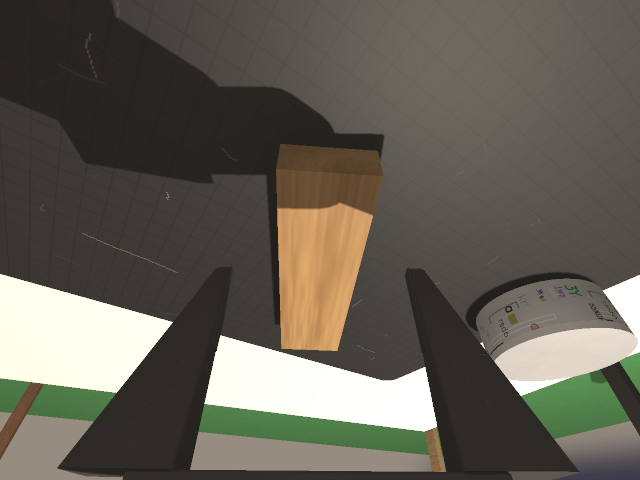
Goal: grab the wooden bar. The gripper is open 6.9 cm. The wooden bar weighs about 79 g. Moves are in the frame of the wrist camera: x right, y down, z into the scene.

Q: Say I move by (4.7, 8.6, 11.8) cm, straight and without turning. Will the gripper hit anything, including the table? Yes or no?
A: No

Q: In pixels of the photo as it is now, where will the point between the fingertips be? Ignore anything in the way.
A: (380, 367)

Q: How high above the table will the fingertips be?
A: 2.8 cm

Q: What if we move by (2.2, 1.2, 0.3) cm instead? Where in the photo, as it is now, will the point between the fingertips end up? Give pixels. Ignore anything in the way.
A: (373, 298)

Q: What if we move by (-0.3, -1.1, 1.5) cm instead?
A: (313, 243)
